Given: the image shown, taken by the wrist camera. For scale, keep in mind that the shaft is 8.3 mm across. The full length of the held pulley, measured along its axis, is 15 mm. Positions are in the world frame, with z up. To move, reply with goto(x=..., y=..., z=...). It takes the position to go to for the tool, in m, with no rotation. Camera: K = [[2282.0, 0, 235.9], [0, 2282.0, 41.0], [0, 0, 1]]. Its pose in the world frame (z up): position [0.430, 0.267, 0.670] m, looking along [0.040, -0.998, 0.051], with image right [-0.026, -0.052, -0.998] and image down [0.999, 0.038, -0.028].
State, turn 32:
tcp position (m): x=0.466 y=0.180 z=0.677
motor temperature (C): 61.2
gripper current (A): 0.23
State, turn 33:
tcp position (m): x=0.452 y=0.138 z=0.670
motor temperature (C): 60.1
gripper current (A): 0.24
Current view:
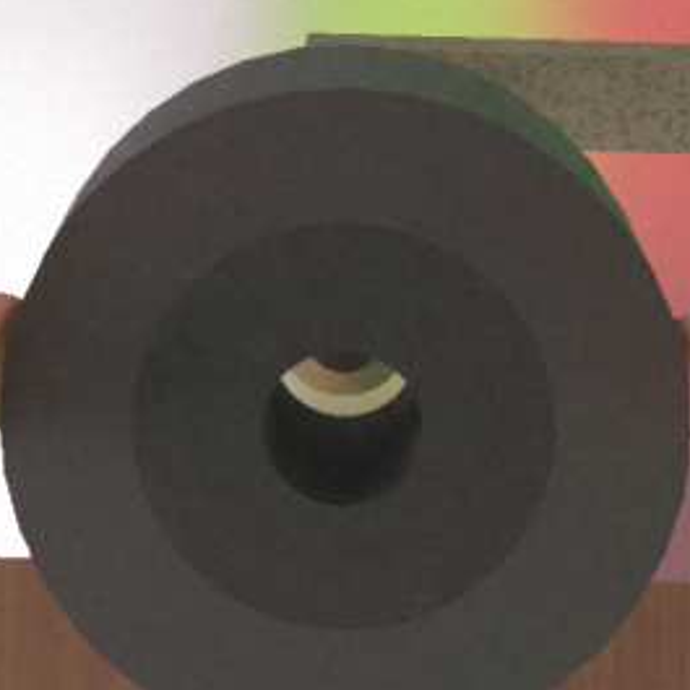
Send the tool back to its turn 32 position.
goto(x=0.466, y=0.180, z=0.677)

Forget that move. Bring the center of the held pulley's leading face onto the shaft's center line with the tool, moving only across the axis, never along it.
goto(x=0.452, y=0.138, z=0.670)
